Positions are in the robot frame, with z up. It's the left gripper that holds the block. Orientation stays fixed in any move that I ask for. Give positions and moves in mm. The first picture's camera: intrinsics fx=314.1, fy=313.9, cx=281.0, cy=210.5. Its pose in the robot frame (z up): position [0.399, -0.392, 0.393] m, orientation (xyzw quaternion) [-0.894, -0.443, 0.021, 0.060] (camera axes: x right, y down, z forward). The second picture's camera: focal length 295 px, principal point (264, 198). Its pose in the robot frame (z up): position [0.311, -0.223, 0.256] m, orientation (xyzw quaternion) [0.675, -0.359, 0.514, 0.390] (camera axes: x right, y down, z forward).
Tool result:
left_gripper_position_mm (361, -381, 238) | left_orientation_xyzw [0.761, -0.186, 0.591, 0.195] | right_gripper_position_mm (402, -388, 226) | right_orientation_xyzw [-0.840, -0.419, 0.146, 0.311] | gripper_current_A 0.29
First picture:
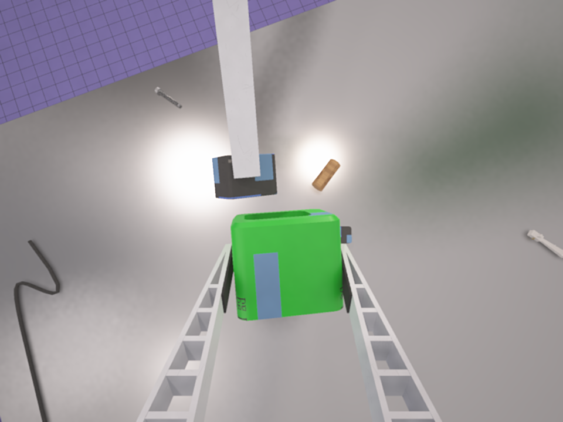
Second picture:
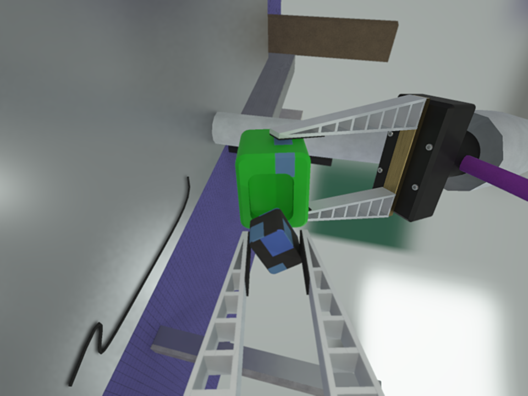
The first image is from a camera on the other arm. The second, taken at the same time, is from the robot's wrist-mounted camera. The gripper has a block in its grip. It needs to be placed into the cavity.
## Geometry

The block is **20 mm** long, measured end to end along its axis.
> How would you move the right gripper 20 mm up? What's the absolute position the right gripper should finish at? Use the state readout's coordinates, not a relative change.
(402, -388, 246)
